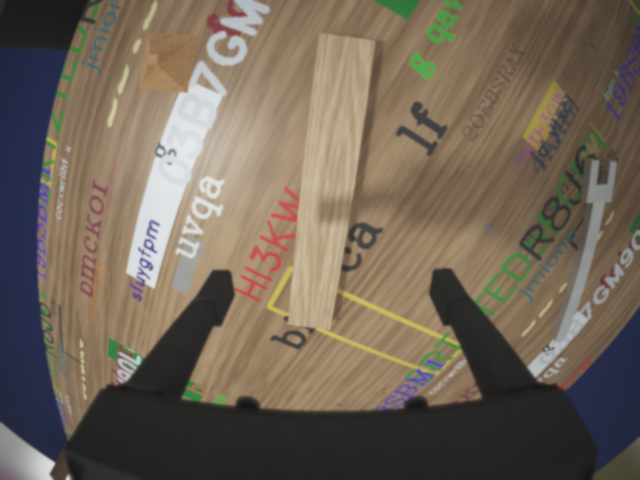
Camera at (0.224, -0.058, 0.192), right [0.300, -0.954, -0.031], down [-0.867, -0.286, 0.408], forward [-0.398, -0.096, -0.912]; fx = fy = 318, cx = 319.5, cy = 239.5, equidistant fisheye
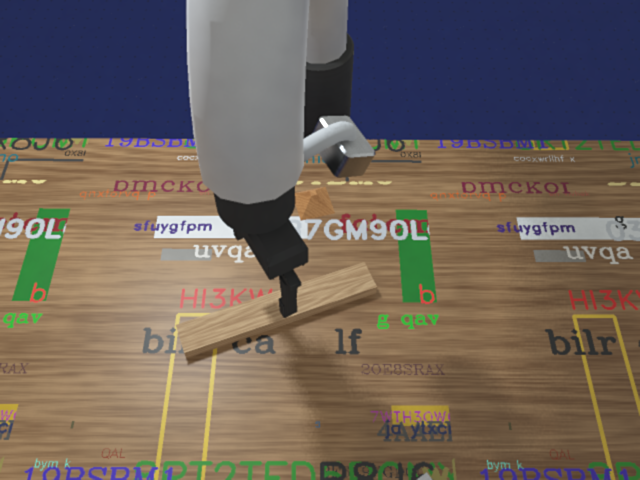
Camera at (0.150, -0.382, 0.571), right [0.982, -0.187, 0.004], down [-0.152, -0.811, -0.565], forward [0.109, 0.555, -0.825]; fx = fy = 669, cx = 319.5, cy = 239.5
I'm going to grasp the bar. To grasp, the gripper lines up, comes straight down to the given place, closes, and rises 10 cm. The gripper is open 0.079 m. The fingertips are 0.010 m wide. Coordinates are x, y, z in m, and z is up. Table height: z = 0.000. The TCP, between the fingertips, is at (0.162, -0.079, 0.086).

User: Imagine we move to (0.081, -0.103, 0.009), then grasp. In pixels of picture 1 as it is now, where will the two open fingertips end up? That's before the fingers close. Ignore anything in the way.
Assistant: (273, 324) and (380, 324)

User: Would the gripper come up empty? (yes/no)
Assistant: no

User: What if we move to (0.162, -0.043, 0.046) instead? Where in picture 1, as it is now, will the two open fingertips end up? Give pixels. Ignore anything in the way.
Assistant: (190, 222) and (341, 219)

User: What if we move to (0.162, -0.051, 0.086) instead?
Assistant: (170, 262) and (364, 263)

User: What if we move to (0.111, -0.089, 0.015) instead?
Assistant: (262, 291) and (380, 291)

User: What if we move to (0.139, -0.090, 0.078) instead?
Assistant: (252, 319) and (422, 318)

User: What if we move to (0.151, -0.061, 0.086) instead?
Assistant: (188, 289) and (377, 292)

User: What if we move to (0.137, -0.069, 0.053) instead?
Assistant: (225, 281) and (375, 282)

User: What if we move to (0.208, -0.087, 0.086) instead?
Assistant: (281, 180) and (497, 183)

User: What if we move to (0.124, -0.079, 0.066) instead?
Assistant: (232, 321) and (385, 322)
